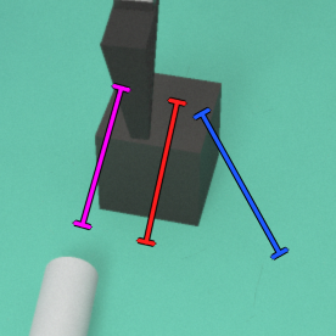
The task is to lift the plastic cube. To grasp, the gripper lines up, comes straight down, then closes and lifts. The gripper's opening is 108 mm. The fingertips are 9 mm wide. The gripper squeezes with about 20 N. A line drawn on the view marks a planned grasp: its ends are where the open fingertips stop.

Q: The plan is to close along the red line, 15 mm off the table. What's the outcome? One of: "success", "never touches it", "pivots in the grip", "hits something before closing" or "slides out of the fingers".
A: success
